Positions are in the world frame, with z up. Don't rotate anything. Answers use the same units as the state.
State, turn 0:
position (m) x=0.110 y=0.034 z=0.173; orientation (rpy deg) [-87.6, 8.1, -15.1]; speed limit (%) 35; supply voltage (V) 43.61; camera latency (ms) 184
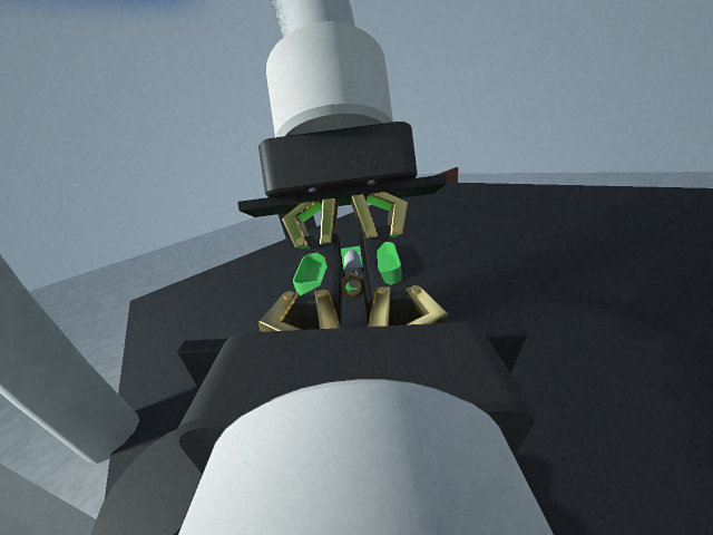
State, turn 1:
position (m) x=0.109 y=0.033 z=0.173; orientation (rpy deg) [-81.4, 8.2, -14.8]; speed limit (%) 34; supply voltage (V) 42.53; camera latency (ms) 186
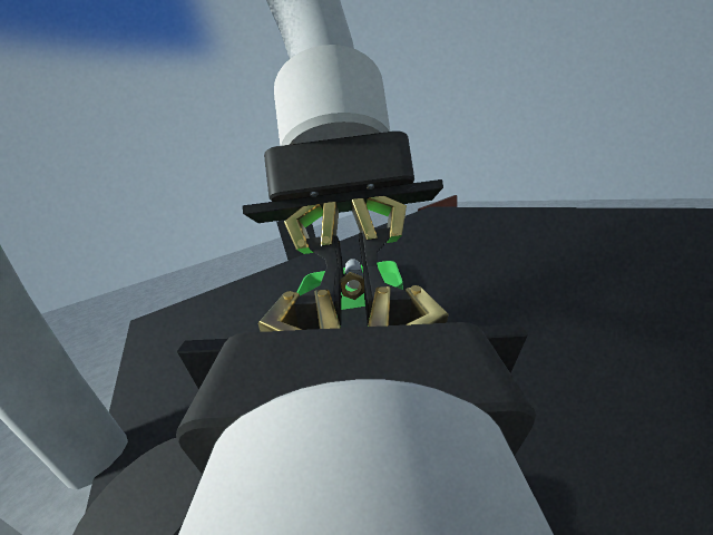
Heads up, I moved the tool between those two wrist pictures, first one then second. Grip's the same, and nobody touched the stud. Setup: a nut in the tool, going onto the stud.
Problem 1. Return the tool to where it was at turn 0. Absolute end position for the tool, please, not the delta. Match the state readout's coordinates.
x=0.110 y=0.034 z=0.173
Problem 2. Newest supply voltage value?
42.53 V
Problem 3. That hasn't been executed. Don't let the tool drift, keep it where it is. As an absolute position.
x=0.109 y=0.033 z=0.173
